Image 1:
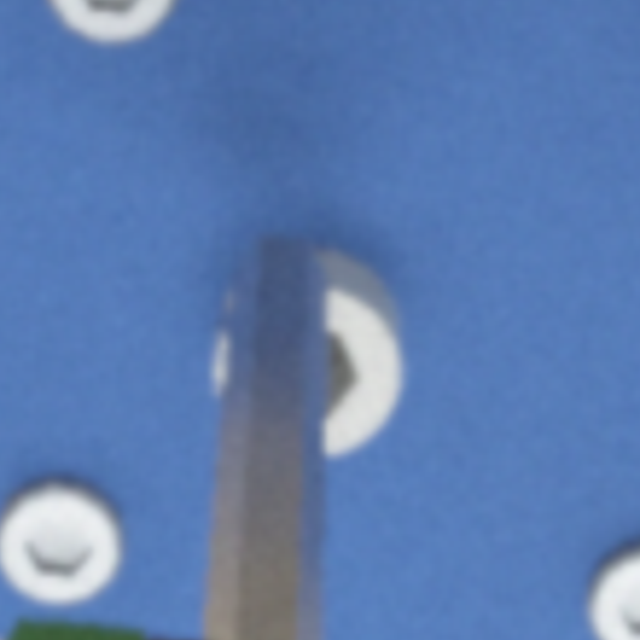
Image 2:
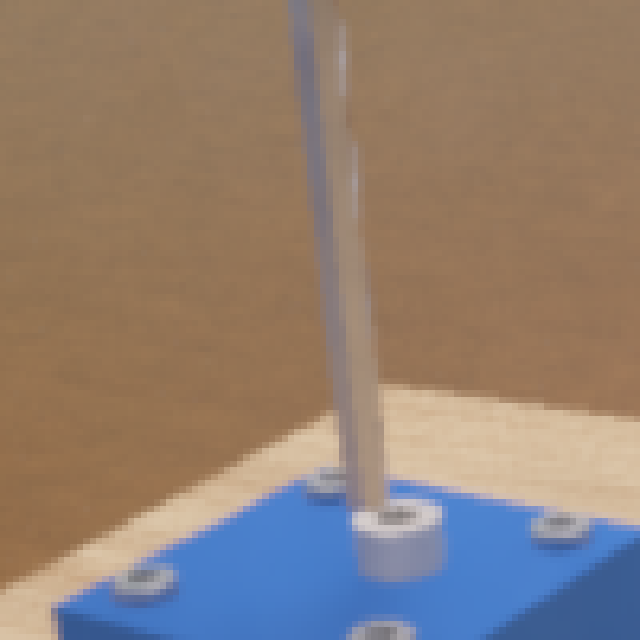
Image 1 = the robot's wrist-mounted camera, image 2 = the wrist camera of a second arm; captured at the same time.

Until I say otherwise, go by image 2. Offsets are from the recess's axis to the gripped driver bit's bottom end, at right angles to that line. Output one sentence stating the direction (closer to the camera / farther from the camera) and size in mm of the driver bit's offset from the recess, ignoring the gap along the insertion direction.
The driver bit is 5.1 mm closer to the camera.

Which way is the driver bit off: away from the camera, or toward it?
toward

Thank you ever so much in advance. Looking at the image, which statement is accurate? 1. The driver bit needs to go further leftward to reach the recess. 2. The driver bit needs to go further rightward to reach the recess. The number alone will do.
2
